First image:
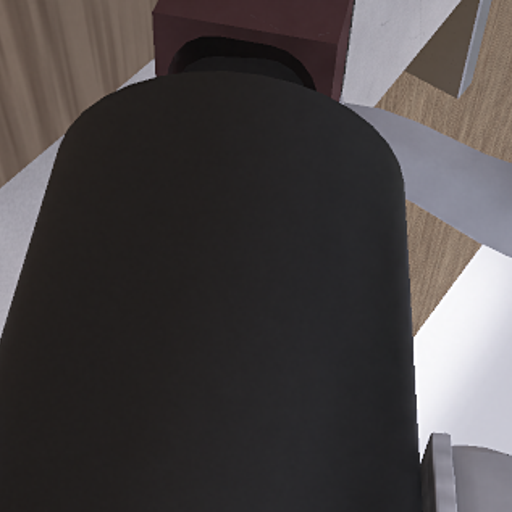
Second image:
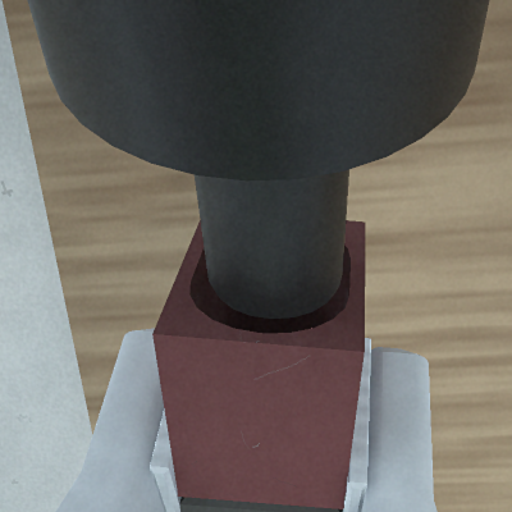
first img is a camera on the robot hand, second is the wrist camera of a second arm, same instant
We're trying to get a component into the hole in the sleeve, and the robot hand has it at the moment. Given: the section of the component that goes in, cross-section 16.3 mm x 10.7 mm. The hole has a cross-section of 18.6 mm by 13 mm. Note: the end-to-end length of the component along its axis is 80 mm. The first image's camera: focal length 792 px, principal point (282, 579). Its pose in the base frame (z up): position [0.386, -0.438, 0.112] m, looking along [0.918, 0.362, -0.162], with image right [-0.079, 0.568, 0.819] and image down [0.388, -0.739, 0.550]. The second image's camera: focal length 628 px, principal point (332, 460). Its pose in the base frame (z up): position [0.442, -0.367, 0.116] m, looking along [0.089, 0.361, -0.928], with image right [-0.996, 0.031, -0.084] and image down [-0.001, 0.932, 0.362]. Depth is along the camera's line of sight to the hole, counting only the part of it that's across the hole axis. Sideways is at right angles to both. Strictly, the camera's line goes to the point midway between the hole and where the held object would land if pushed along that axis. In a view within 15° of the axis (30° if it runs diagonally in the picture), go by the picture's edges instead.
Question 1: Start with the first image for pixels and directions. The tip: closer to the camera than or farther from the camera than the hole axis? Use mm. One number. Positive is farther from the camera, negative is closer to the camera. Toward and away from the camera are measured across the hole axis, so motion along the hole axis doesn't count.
-0.3
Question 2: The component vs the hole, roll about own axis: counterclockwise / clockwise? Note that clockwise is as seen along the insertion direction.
counterclockwise
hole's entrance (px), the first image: (242, 99)
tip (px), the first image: (241, 103)
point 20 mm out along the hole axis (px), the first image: (206, 197)
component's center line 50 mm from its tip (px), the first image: (202, 426)
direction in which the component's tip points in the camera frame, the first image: [0.04, -0.87, 0.49]
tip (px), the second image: (277, 256)
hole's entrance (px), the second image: (274, 270)
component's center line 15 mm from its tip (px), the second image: (271, 56)
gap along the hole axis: 1.3 mm
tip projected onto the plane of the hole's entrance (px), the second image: (277, 271)
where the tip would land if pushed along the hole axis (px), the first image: (243, 97)
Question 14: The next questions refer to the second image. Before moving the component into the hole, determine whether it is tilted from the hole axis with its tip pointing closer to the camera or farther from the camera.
farther
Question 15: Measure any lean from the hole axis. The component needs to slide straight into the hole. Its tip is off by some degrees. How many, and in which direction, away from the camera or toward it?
7.2 degrees, away from the camera.
